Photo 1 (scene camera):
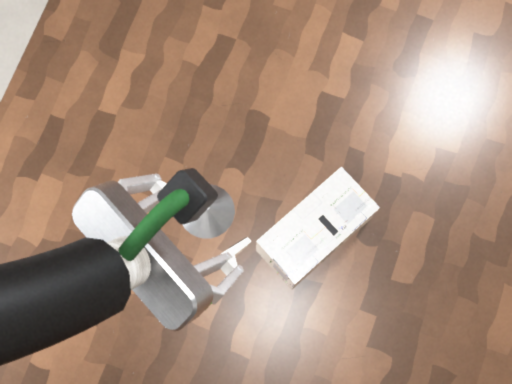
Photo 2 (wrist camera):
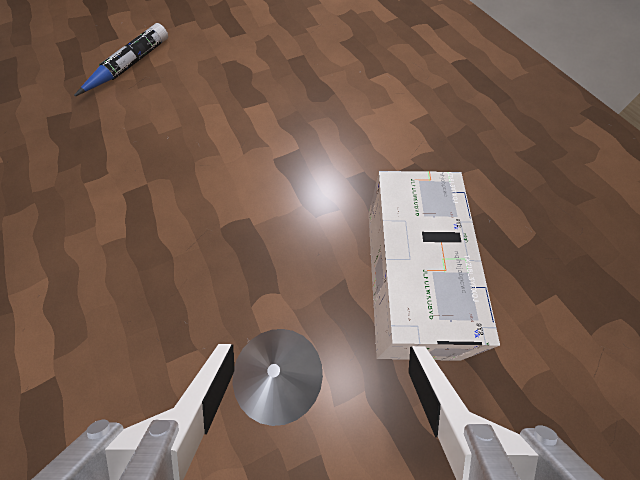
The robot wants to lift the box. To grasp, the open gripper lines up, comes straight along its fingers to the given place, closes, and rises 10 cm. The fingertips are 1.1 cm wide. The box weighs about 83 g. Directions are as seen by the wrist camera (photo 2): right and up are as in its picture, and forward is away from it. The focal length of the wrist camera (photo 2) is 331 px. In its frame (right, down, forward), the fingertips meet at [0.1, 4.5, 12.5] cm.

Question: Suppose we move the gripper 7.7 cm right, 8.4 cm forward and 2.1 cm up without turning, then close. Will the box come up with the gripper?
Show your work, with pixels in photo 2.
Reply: Open fingertips: [390, 277] and [495, 278]
Their height above the table: 3.2 cm
Way in: a finger hits the box at [391, 307].
Answer: No
